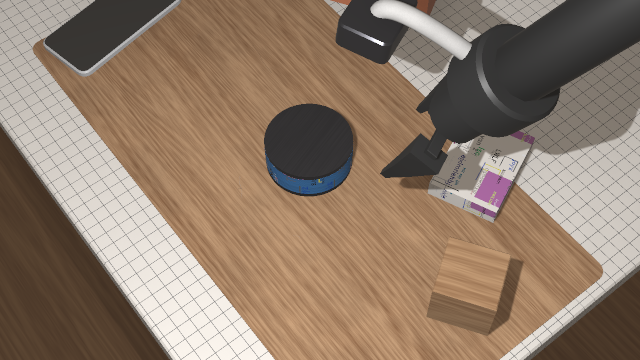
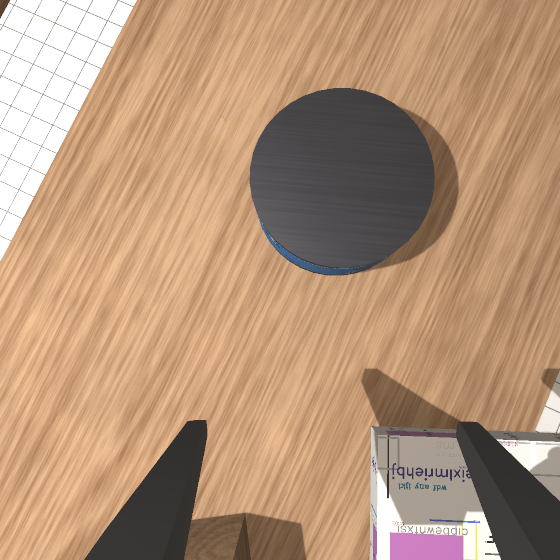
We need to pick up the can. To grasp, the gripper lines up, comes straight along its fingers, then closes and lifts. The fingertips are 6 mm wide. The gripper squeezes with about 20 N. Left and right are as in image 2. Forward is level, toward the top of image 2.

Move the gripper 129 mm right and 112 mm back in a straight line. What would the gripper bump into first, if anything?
Nothing
